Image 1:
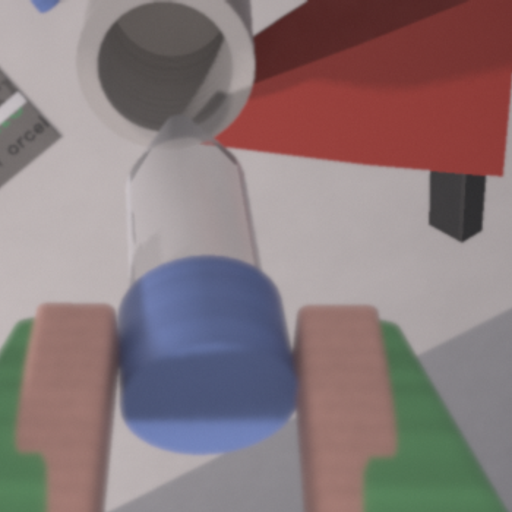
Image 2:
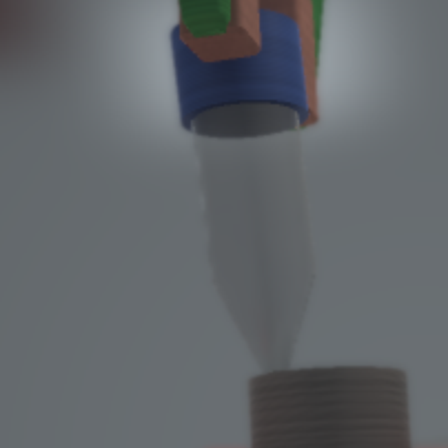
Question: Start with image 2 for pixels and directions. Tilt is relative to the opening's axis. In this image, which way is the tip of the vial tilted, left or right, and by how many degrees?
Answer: Right, 3 degrees

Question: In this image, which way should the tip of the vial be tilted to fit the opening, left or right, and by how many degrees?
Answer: Left, 3 degrees

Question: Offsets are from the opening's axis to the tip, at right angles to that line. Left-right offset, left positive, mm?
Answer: 6 mm

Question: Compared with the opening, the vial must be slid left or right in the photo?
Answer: Right

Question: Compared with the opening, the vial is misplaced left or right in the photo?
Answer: Left

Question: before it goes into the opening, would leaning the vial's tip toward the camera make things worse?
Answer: no

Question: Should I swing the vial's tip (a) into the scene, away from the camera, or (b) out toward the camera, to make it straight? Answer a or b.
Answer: b
